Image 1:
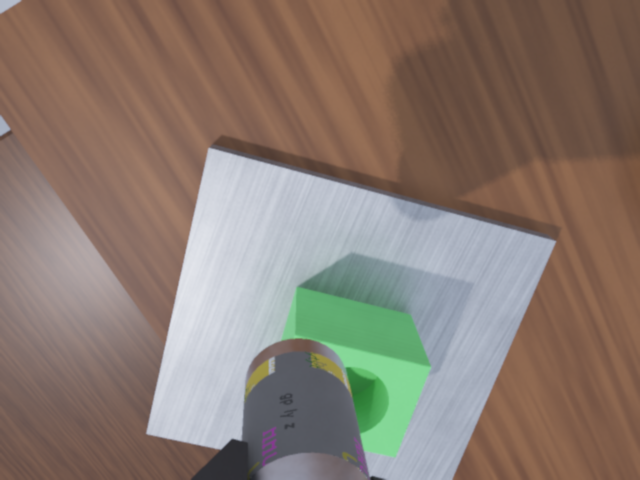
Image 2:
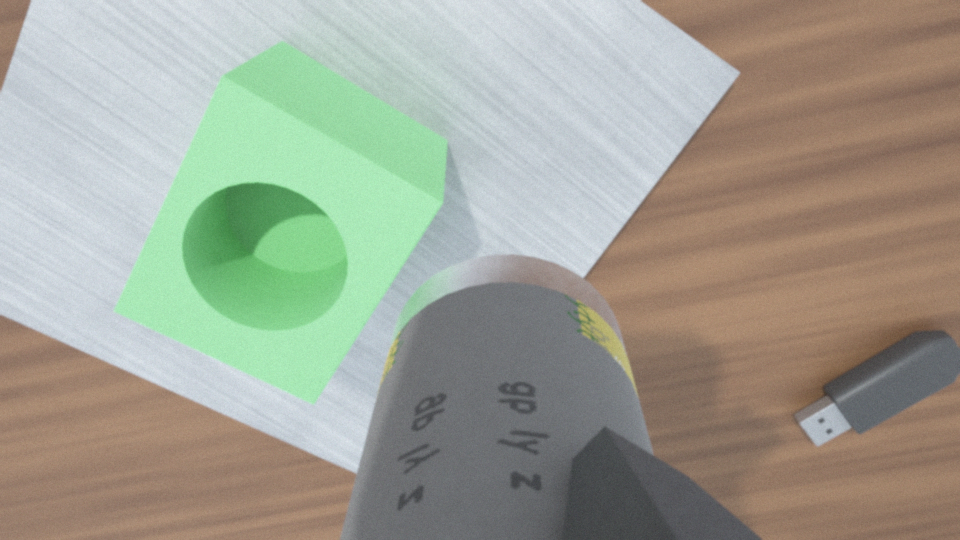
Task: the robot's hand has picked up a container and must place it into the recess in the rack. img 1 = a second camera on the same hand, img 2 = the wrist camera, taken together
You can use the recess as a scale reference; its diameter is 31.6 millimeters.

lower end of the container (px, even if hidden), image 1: (296, 378)
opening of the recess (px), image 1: (349, 402)
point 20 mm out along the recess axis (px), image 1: (353, 435)
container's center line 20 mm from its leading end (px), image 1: (299, 423)
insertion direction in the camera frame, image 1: [-0.03, -0.33, 0.94]
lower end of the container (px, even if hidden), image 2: (506, 347)
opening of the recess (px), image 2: (265, 260)
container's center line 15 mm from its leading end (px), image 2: (506, 423)
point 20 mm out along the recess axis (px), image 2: (235, 310)
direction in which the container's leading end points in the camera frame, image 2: [0.03, -0.47, 0.88]
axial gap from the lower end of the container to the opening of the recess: 4.46 cm
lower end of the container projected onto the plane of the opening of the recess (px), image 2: (492, 222)
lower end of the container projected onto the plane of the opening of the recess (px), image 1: (297, 310)

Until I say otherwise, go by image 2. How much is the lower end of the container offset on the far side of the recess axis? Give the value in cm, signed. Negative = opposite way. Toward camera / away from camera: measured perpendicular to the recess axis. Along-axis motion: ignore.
-2.03

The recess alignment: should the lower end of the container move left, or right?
left

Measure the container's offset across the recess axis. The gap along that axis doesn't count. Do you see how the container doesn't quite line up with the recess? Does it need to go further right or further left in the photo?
It needs to go further left.

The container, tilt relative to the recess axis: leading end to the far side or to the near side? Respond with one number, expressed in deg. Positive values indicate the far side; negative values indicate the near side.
-3

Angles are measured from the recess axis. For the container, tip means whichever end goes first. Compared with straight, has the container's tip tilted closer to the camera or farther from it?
Closer to the camera.

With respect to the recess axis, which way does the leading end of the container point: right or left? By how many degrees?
2° right
